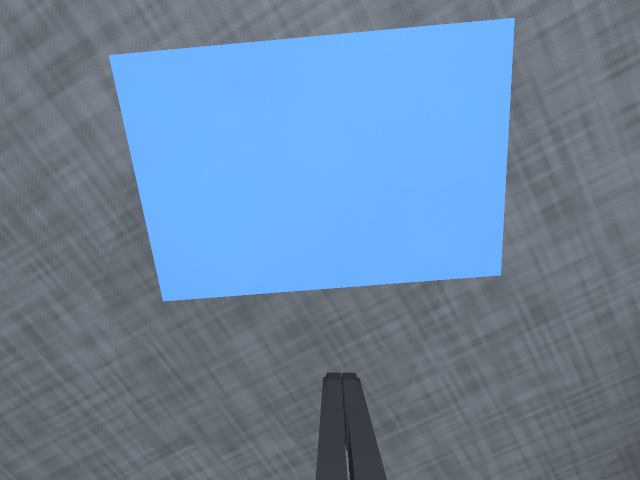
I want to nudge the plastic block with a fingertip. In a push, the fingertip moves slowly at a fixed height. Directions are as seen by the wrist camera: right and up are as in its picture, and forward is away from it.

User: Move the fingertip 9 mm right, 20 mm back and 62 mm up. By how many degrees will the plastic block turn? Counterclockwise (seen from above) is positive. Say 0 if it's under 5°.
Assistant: 13
